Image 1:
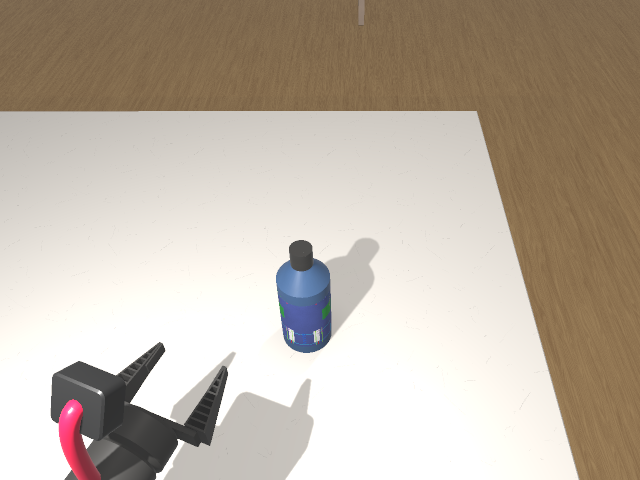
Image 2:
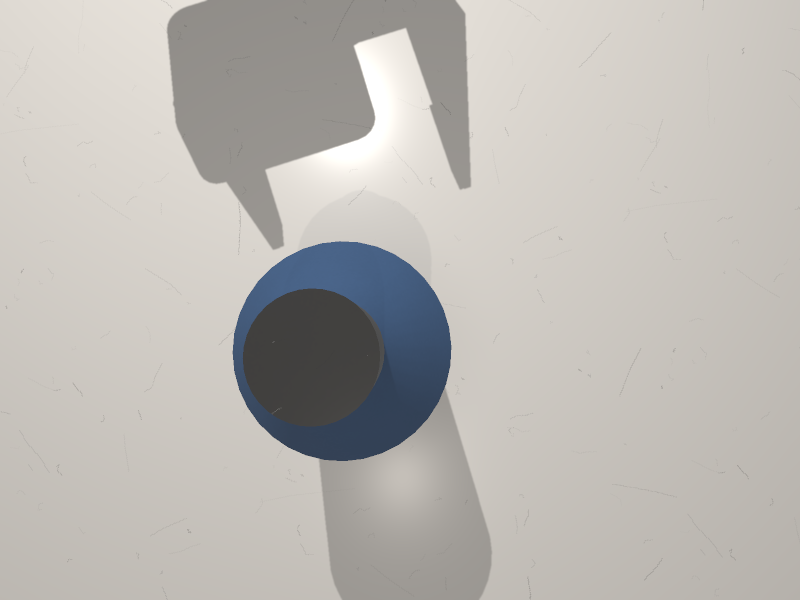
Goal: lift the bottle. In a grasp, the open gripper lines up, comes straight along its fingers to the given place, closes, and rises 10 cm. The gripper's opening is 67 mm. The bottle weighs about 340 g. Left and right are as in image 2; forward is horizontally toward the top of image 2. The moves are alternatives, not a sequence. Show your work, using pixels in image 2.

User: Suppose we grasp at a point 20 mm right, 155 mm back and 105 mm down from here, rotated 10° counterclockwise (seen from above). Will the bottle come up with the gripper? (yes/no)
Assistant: Open fingertips: (262, 315) and (410, 237)
Their height above the table: 75 mm
Way in: clear.
The fingers overlap it by 6 mm from their tips.
They meet a corner or a slope.
That's too steep for friction to hold.
Answer: no

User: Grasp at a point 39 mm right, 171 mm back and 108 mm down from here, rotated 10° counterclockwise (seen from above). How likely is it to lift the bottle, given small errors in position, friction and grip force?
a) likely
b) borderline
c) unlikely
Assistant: Open fingertips: (311, 355) and (456, 278)
Their height above the table: 71 mm
Way in: a finger hits the bottle at (288, 307).
Answer: c
